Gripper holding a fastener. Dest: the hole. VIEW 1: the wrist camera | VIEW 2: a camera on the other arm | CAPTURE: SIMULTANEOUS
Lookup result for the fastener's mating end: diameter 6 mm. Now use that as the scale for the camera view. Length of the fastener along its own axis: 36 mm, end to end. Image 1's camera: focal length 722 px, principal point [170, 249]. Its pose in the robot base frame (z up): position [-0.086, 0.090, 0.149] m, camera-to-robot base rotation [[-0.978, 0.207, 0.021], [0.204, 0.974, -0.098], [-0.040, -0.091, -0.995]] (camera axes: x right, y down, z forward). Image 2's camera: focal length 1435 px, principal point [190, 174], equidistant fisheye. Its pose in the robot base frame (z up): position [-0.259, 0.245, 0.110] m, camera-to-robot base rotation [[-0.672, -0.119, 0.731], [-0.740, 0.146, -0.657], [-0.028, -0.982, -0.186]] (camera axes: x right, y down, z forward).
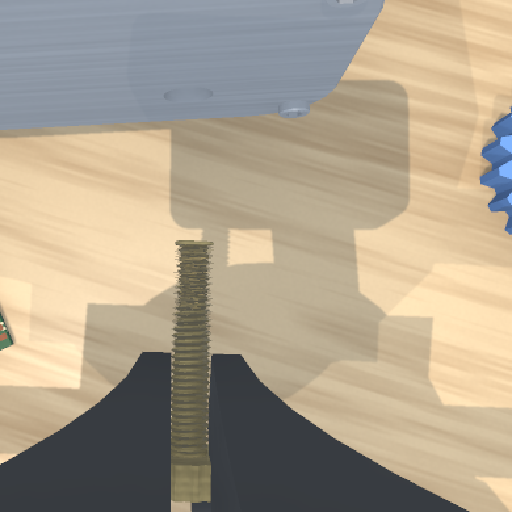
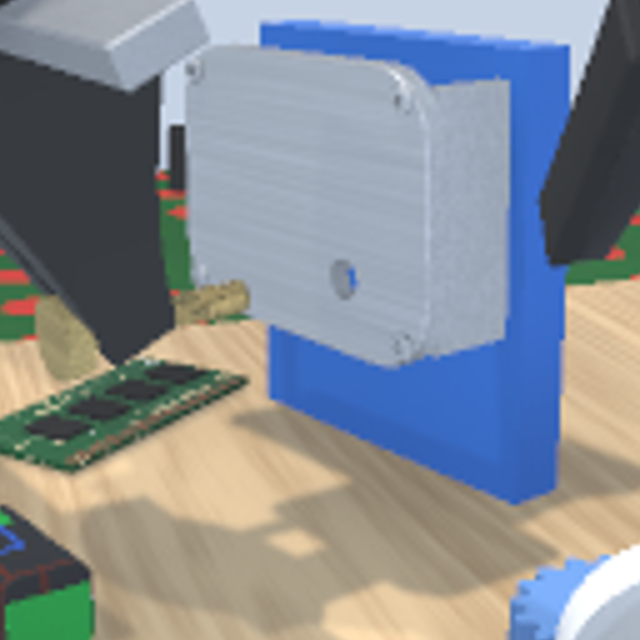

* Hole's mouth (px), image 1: [188, 95]
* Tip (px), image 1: [194, 241]
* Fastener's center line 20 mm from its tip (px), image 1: [190, 378]
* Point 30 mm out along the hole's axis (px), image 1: [198, 293]
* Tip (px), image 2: [241, 295]
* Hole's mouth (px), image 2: [343, 279]
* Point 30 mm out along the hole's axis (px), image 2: [205, 308]
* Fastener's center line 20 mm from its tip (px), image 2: [138, 319]
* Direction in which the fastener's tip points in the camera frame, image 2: [0.88, -0.17, 0.45]
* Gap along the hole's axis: 22 mm
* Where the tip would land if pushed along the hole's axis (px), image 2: [342, 274]
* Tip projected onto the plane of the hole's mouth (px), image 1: [187, 93]
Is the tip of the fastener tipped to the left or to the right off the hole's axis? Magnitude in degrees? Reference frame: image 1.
5° right
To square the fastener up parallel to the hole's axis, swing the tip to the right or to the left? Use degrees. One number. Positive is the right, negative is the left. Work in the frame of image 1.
-5
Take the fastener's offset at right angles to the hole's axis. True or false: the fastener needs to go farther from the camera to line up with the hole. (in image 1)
True
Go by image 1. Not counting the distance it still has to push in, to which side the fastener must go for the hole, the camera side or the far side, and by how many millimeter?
To the far side, 1 mm.
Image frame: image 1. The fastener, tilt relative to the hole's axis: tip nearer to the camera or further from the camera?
Nearer
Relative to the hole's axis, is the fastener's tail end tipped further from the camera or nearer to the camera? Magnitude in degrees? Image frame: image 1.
3° further
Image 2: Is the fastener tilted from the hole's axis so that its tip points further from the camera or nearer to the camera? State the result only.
Nearer
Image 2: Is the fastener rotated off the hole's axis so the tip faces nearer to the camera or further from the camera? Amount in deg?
5° nearer
